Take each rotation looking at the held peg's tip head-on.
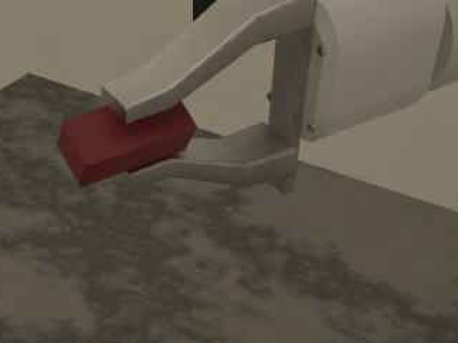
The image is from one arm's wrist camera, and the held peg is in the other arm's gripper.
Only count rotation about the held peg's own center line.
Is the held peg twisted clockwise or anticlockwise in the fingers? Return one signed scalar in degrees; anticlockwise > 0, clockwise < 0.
-27.0
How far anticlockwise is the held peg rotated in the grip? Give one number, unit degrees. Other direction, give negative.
-27.0
